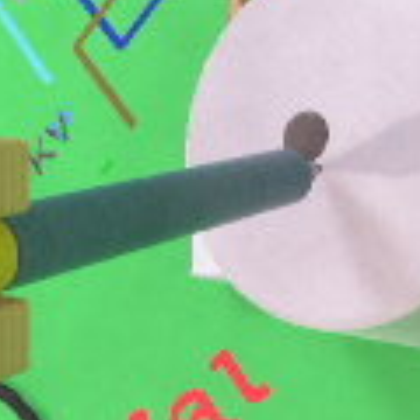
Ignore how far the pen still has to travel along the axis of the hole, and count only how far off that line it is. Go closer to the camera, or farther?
Farther.
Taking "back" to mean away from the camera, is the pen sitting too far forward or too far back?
too far forward
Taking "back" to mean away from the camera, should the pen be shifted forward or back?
back
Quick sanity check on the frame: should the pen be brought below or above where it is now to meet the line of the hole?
Above
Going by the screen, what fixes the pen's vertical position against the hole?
Bring it higher
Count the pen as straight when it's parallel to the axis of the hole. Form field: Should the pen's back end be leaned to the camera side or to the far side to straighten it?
The back end should be leaned 17° to the far side.
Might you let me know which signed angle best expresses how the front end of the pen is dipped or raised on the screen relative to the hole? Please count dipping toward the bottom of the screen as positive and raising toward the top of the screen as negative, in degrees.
-11°
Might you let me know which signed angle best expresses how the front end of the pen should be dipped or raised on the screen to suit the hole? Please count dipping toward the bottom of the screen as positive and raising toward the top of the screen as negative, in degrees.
+11°
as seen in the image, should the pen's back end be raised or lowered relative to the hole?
it should be raised.
